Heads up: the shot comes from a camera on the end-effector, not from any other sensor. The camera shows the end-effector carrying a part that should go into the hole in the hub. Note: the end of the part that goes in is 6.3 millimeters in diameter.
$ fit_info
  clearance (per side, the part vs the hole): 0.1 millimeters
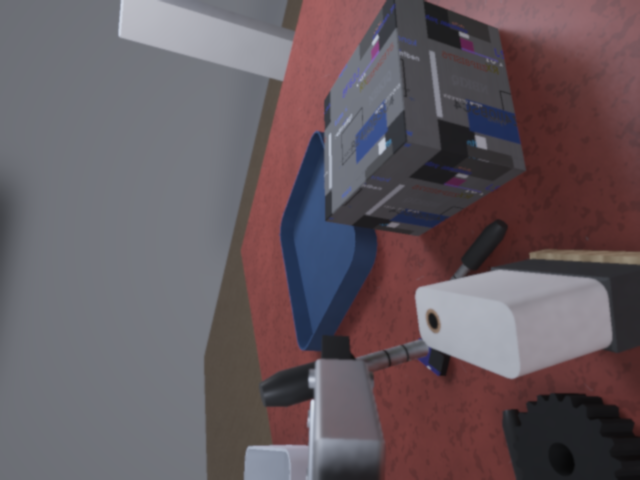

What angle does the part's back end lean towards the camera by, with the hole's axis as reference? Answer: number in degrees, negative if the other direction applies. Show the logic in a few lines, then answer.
If it were straight, the part would be seen about 60° from end-on
It's seen about 61° from end-on
Its back end leans 61 - 60 = 1° away from the camera, so its tip points towards the camera
Answer: -1
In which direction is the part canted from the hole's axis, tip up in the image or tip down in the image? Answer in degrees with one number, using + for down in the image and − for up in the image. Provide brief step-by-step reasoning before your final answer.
Tip at (425, 347)
50 mm back along its center line: (300, 383)
If it were straight, that would be at (300, 381)
The difference has a component of 2.0 px down in the image
At about 3.09 px/mm, that's 2.0 / 3.09 = 0.6 mm
Its back end leans asin(0.6 / 50) = 1° that way, so its tip points up in the image
Answer: -1
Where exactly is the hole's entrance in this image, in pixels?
(433, 320)
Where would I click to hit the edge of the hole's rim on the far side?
(428, 322)
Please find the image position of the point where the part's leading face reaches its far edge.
(422, 347)
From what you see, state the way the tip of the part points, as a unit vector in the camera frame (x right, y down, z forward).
[0.93, -0.17, 0.34]
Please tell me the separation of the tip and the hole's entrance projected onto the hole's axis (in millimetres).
5.3 mm
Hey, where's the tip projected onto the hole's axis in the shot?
(421, 324)
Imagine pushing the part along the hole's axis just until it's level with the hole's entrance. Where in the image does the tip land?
(437, 344)
